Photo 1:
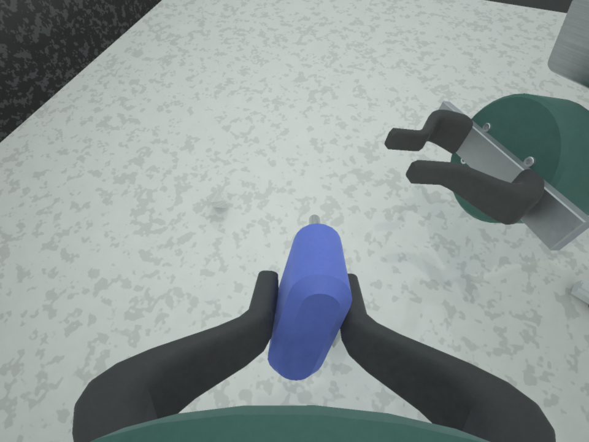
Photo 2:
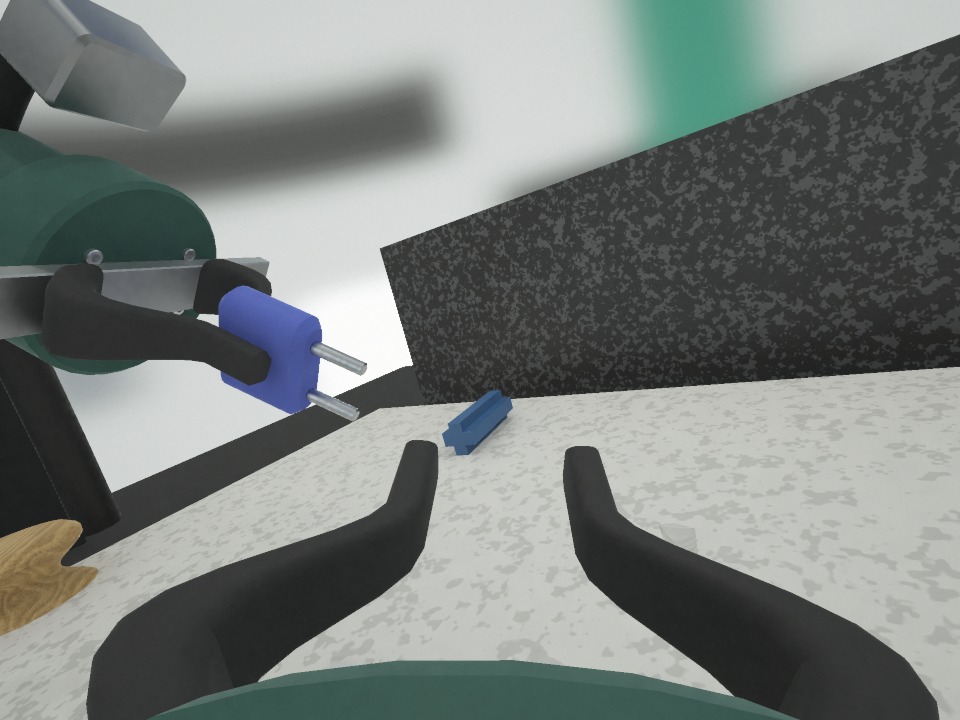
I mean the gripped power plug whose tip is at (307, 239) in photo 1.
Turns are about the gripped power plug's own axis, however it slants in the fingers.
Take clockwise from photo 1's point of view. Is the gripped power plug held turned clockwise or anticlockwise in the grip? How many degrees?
14.7° clockwise

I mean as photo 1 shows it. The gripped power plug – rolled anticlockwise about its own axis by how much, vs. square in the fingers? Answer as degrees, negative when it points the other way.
-14.7

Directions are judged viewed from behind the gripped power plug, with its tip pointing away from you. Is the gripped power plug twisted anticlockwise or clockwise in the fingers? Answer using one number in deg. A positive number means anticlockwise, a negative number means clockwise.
-14.7

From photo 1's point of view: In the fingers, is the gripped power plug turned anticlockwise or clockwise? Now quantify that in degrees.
14.7° clockwise
